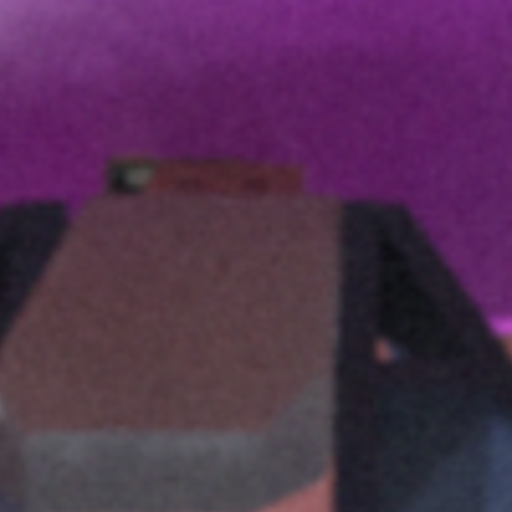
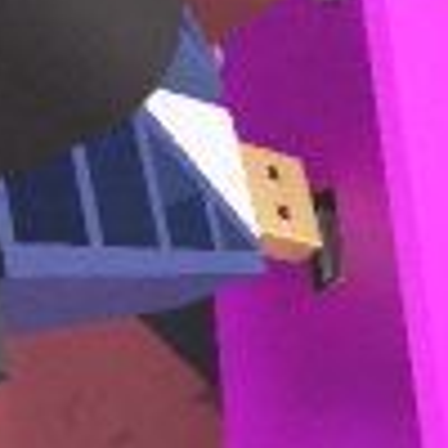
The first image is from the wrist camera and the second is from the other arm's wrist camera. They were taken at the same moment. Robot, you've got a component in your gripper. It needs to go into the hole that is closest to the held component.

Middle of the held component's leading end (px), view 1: (229,190)
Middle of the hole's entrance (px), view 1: (186,192)
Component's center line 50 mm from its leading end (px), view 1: (144,471)
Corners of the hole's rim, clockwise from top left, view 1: (109,160), (265,164), (261,223), (106,220)
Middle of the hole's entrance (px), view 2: (323,238)
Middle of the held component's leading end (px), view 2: (299,211)
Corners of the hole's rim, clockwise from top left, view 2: (303,202), (333,184), (344,276), (314,293)
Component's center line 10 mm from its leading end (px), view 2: (238,194)
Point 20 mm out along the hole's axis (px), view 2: (197,187)
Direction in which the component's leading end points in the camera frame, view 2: [0.75, 0.15, 0.64]
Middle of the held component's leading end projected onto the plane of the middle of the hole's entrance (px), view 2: (314,217)
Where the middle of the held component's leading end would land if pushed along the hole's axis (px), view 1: (228,181)

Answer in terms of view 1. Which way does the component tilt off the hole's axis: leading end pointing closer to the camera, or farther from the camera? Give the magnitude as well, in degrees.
Farther, 1°

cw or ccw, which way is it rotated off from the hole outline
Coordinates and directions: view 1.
ccw

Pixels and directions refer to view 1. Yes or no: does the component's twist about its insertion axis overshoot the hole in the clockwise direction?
No

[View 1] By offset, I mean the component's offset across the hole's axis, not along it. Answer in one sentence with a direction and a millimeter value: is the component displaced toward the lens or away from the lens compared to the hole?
It is displaced 1 mm toward the lens.

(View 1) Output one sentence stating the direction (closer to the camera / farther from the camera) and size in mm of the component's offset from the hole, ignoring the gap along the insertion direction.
The component is 1 mm closer to the camera.

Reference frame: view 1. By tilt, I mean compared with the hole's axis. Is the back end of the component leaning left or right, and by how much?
Left, 7°

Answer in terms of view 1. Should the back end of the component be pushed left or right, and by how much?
Right, 7°
